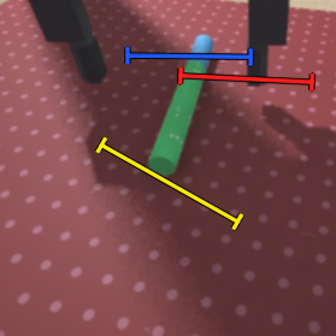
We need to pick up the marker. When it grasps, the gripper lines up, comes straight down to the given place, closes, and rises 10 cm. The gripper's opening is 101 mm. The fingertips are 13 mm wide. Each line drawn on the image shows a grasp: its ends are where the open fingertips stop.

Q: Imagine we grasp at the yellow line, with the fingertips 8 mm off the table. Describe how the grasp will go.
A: A finger catches its edge, and pushes it aside.
